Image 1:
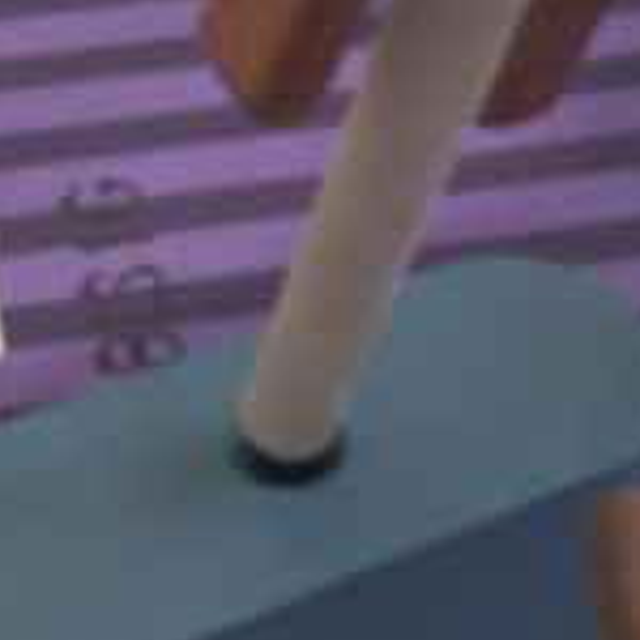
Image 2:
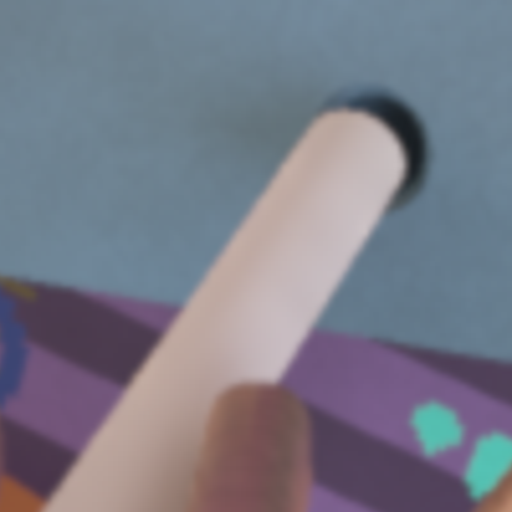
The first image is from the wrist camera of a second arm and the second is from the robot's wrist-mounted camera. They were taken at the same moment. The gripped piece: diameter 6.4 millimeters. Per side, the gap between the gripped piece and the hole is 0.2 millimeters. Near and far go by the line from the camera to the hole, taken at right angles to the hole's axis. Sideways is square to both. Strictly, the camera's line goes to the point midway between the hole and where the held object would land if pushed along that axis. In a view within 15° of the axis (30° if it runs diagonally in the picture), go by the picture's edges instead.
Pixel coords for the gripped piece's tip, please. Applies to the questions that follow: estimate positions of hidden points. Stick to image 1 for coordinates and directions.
(287, 417)

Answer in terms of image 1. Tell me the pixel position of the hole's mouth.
(287, 444)

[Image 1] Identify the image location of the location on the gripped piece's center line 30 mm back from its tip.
(407, 124)

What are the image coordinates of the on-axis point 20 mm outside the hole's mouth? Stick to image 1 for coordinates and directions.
(285, 208)

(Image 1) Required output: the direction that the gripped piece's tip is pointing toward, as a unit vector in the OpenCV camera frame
[-0.24, 0.51, 0.82]

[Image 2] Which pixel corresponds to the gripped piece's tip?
(353, 157)

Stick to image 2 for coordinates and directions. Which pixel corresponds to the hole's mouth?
(370, 149)

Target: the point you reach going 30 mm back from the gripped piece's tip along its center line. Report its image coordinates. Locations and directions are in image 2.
(172, 434)

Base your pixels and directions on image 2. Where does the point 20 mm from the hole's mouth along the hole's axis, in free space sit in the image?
(225, 216)

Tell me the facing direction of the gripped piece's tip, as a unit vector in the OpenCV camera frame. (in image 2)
[0.28, -0.55, 0.79]

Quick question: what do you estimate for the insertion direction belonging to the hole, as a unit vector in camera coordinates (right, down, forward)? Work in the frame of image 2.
[0.37, -0.26, 0.89]

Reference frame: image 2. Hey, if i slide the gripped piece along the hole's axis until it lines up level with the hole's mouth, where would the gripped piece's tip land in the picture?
(370, 149)

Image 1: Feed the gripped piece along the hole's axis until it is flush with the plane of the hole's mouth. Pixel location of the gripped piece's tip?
(287, 444)

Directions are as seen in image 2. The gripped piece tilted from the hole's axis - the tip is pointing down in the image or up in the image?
Up

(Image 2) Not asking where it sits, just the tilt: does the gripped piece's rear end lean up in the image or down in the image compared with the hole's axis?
Down
